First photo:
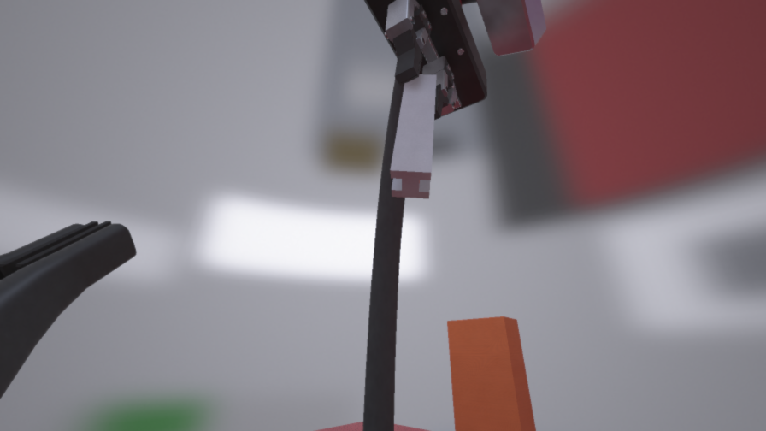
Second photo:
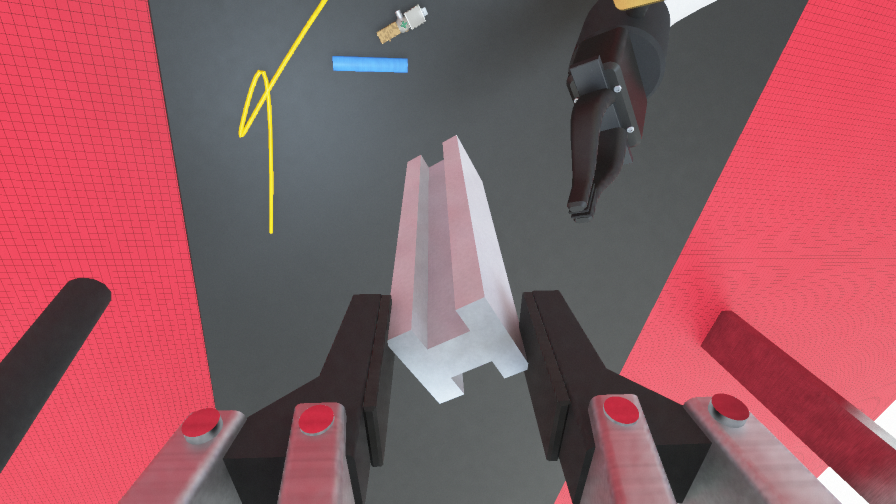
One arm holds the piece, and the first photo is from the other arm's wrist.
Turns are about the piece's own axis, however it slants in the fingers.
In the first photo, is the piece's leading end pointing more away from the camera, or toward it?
Toward

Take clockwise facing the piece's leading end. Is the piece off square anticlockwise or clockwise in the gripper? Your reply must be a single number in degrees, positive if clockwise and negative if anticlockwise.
29

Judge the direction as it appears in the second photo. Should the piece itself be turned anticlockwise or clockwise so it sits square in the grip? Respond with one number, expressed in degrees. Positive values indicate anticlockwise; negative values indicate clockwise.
-29
